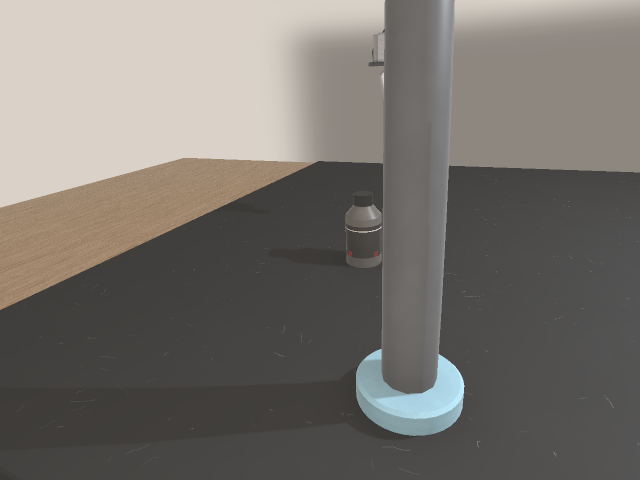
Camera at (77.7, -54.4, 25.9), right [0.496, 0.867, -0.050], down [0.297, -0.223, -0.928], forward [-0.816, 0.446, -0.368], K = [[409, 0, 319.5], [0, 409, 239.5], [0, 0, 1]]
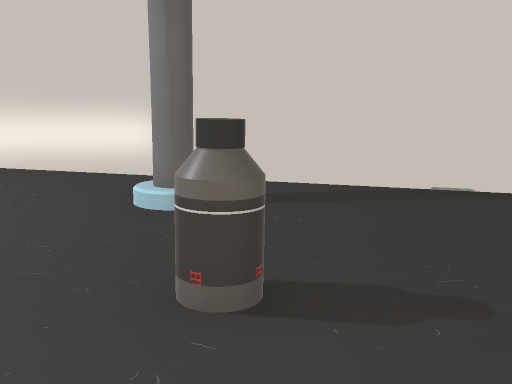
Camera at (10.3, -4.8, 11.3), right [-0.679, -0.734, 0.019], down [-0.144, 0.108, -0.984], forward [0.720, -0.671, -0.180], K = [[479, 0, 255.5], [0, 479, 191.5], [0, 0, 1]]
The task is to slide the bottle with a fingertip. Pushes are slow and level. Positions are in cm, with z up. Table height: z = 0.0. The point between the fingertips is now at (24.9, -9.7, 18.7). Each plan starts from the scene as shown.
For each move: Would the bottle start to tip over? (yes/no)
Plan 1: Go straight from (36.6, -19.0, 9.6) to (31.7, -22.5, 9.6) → yes
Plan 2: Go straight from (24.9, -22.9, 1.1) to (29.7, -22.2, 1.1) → no
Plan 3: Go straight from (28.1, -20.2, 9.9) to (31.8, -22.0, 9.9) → yes
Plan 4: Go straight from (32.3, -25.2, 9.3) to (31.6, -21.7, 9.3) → yes
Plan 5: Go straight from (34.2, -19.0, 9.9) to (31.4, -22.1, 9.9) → yes
